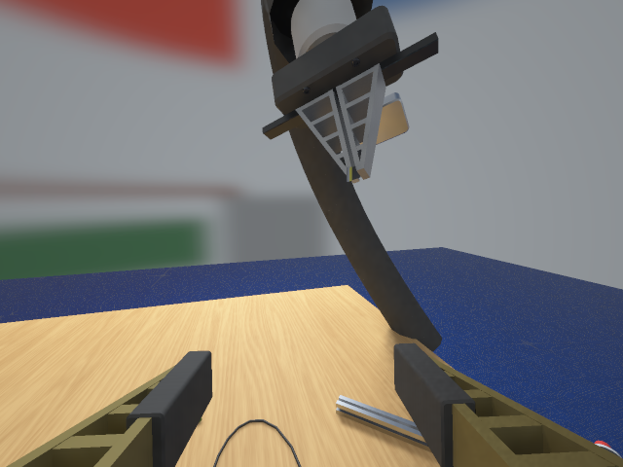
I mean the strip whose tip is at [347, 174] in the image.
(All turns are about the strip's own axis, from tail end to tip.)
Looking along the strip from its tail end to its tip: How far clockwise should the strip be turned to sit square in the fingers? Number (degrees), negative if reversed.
+20
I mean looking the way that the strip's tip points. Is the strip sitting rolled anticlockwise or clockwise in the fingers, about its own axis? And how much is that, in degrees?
anticlockwise, 20°
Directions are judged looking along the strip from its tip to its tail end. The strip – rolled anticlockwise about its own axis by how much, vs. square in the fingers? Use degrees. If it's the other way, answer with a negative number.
-20
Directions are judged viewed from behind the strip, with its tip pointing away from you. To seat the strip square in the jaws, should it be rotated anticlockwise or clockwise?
clockwise
